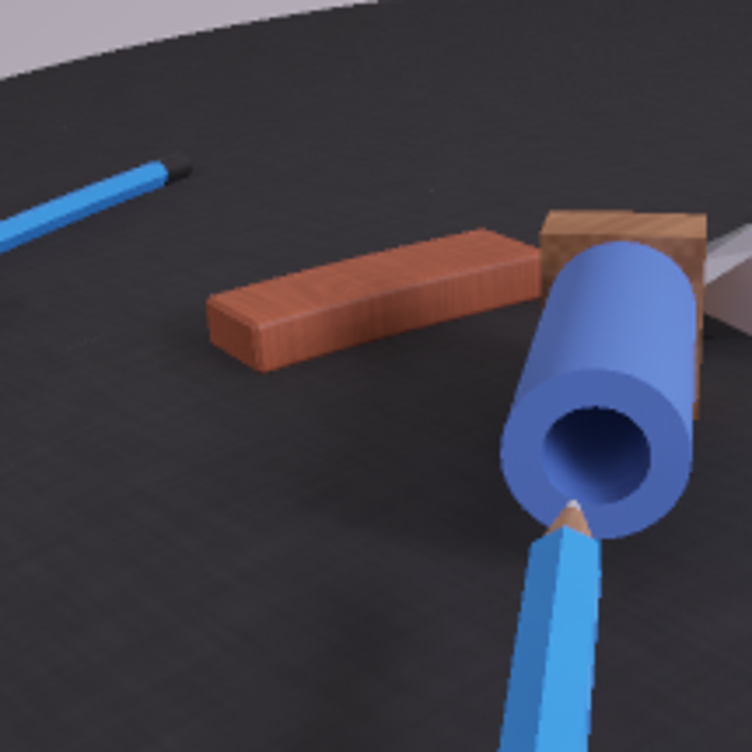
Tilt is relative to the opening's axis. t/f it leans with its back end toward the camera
false

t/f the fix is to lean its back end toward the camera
true

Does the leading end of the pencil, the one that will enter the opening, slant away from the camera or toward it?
toward

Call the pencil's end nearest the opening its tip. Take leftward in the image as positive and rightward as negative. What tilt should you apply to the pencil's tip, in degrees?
-1.7°

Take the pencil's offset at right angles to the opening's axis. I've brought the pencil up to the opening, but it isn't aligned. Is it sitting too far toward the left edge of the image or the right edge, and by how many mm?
The left edge, 1.5 mm

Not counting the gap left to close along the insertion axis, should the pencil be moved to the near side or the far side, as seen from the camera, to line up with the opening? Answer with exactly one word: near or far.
near

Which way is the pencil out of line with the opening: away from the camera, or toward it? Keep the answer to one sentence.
It is out of line away from the camera.

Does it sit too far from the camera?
Yes.
